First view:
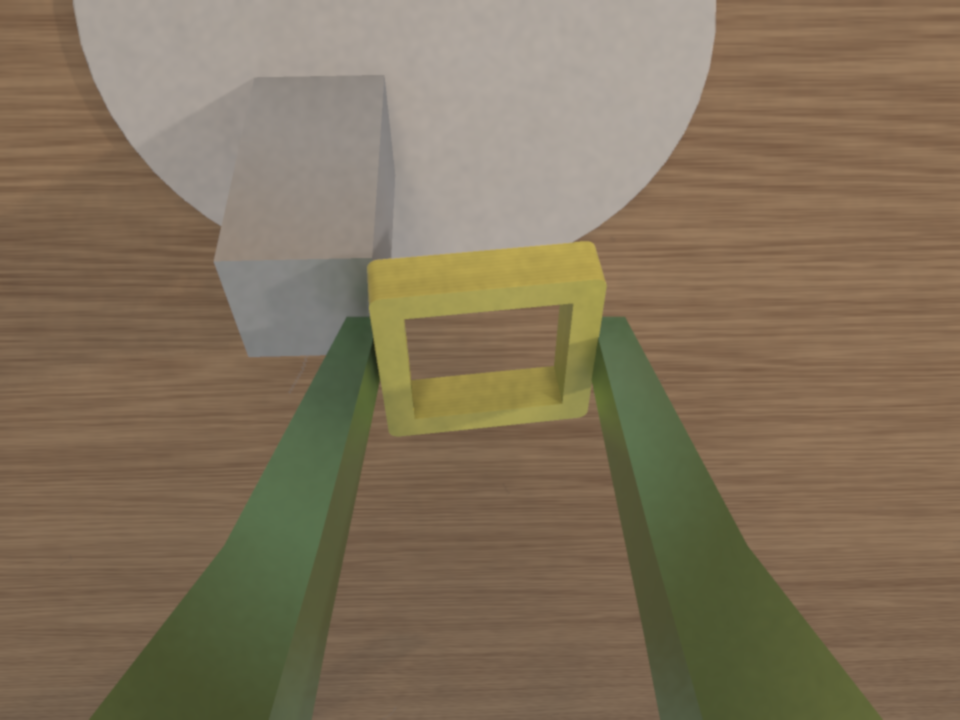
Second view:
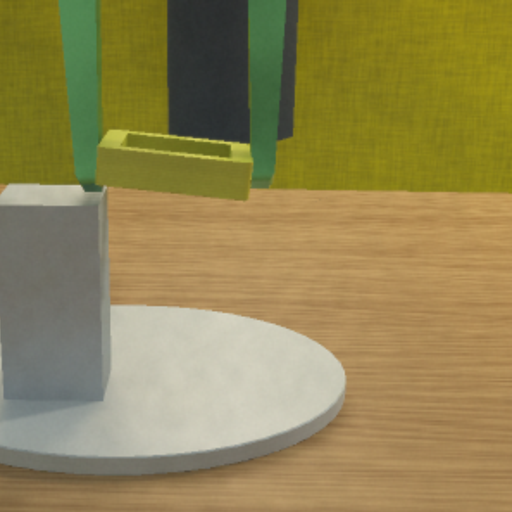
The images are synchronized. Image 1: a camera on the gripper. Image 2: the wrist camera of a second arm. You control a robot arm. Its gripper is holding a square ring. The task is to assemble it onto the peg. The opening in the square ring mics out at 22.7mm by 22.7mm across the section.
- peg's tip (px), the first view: (306, 310)
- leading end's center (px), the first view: (482, 325)
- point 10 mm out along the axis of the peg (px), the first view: (299, 364)
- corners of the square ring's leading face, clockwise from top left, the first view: (365, 259), (595, 238), (577, 379), (387, 398)
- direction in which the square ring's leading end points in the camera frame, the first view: [-0.12, -0.77, 0.63]
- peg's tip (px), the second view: (51, 194)
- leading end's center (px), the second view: (174, 181)
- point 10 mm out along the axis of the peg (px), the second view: (49, 146)
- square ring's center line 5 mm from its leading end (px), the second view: (176, 157)
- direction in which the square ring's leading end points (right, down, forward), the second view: [-0.10, 0.92, 0.38]
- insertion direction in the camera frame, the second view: [-0.01, 0.91, 0.41]
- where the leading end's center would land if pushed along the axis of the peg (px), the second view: (174, 196)
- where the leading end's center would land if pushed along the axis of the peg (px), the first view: (482, 309)
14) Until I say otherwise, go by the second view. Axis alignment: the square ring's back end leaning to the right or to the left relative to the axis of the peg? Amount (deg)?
5° right
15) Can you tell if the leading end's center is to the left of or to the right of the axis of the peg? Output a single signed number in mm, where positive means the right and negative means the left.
26.0
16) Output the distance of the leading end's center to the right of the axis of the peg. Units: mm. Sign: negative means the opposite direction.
26.0
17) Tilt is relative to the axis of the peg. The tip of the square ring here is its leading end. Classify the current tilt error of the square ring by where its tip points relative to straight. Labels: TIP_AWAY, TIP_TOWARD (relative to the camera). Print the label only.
TIP_TOWARD
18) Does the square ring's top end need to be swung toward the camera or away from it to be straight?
The top end needs to be swung toward the camera.
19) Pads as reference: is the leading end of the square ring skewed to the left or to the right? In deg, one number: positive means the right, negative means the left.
-7
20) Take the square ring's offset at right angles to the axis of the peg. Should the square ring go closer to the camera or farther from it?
Farther
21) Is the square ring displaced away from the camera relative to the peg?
No
